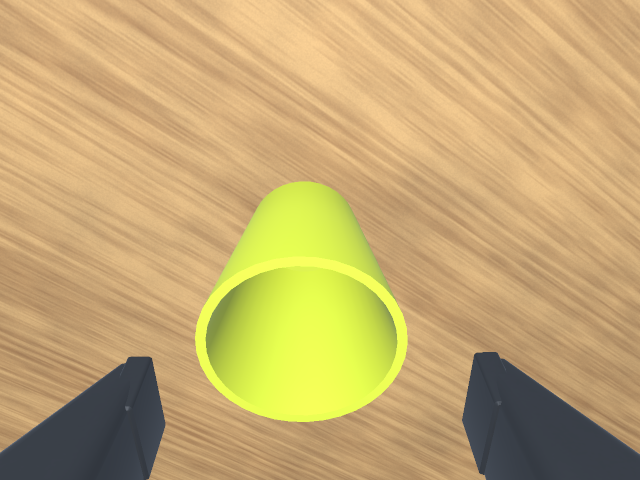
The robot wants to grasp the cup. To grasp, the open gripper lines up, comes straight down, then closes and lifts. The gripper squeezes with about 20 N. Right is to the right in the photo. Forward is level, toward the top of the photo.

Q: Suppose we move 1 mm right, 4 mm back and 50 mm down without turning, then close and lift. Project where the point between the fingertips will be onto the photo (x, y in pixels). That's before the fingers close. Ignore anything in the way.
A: [316, 278]

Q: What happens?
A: The fingers miss it, and close on air.

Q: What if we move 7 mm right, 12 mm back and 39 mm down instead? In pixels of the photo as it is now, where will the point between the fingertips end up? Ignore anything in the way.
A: [336, 319]
